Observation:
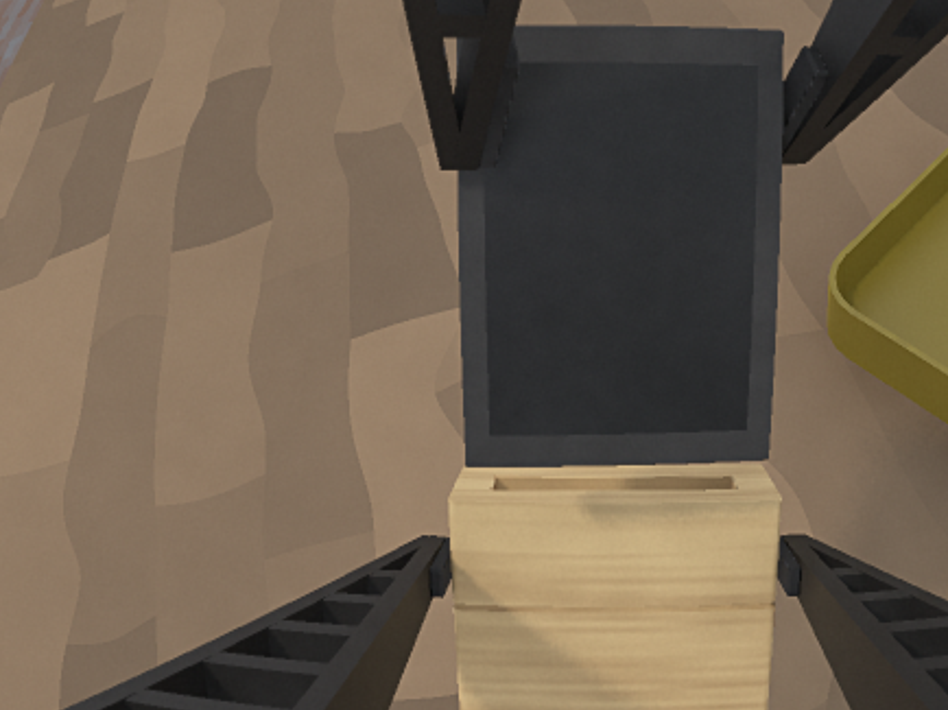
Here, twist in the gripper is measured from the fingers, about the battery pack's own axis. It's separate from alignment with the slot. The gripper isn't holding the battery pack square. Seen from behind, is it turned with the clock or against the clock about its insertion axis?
It's turned with the clock.
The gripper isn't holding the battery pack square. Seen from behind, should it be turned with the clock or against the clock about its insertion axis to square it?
It should be turned against the clock.
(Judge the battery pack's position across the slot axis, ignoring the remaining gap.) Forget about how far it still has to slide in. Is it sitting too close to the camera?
Yes
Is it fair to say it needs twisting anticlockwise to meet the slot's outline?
No
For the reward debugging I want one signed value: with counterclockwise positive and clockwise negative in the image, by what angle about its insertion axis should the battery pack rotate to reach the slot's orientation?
-3.7°
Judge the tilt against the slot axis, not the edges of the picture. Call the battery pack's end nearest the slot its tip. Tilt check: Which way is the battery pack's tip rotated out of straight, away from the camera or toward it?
The tip is rotated 5.8° away from the camera.
